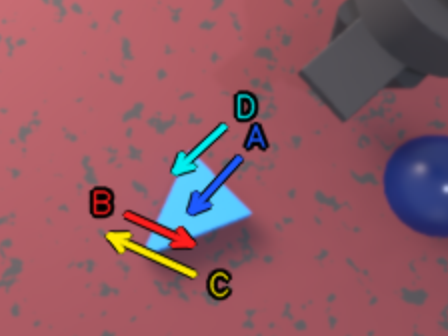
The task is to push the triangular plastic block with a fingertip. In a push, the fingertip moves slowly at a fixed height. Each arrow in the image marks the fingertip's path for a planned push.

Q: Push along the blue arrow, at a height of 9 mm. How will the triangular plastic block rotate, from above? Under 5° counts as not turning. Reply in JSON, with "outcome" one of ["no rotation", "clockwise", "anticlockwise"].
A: {"outcome": "no rotation"}
